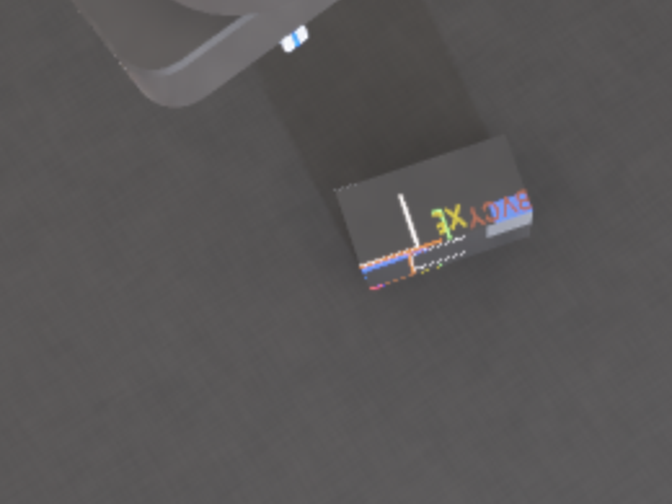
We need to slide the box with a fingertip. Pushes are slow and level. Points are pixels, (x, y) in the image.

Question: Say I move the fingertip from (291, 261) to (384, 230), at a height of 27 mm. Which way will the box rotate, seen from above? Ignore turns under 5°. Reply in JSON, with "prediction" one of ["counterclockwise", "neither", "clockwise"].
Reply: {"prediction": "neither"}
